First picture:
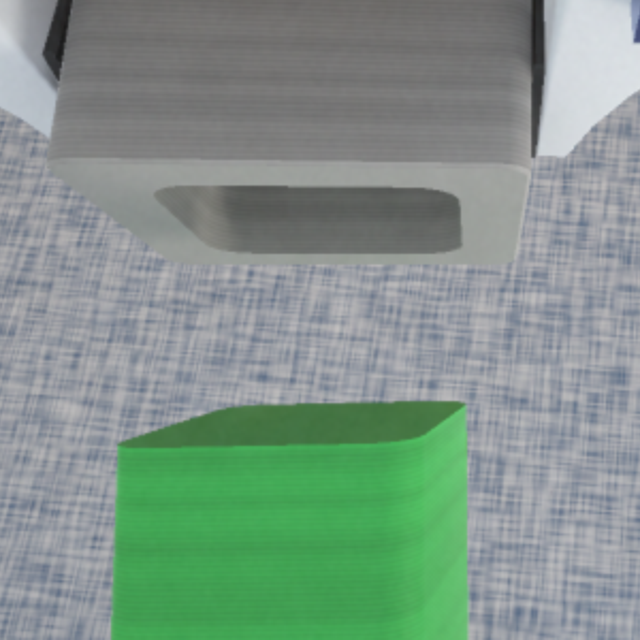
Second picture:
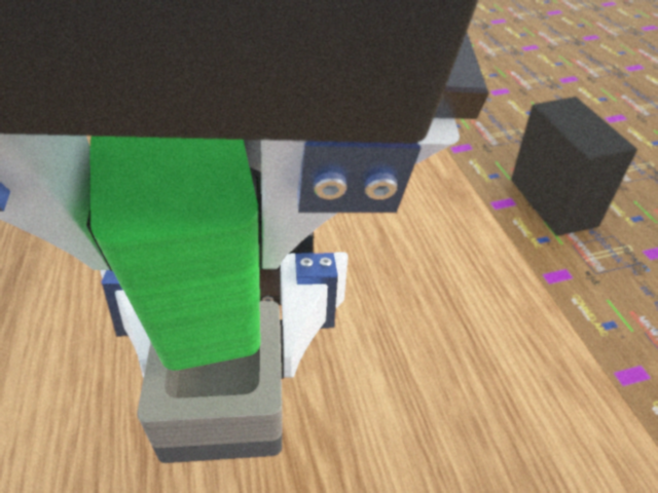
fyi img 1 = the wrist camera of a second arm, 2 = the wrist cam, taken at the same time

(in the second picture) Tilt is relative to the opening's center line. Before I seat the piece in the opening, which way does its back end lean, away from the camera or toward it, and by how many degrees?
Toward the camera, by 12 degrees.
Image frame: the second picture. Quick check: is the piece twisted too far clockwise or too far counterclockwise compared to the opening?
counterclockwise
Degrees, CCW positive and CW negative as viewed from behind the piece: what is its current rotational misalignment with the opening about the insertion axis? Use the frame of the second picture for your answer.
10°
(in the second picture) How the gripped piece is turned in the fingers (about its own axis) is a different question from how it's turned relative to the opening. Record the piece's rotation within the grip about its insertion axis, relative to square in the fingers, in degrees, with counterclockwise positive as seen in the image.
+10°
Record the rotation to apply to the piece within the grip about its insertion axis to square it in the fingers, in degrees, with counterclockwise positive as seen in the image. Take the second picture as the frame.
-10°
